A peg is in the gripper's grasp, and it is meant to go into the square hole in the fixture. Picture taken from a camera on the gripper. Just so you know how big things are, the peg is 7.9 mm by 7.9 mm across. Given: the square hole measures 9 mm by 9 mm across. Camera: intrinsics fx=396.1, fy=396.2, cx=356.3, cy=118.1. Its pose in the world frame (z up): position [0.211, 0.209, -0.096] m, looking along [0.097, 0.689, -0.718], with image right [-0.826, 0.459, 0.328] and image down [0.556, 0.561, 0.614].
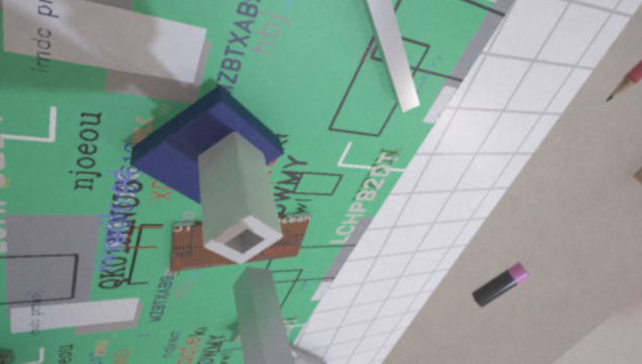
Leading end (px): (252, 277)
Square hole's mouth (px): (244, 241)
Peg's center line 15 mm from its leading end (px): (261, 326)
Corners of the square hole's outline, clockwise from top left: (223, 244), (247, 228), (265, 239), (242, 254)
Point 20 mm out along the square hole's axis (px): (254, 303)
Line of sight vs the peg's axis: 53°
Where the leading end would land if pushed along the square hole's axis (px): (246, 241)
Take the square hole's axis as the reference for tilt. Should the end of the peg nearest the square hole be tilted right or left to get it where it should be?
right
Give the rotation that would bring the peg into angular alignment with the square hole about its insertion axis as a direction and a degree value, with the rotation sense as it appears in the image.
clockwise 20 deg
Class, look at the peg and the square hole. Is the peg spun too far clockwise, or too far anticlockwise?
anticlockwise
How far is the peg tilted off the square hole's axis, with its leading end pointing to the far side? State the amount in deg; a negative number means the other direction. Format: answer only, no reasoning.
7
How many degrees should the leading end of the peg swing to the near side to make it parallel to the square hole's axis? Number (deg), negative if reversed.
7
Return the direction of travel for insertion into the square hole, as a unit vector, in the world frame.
[0.00, 0.00, -1.00]
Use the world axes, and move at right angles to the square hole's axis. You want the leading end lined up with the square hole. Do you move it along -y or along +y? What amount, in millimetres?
0 mm
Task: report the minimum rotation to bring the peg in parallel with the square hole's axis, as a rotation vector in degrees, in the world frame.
[-4, 5, 0]
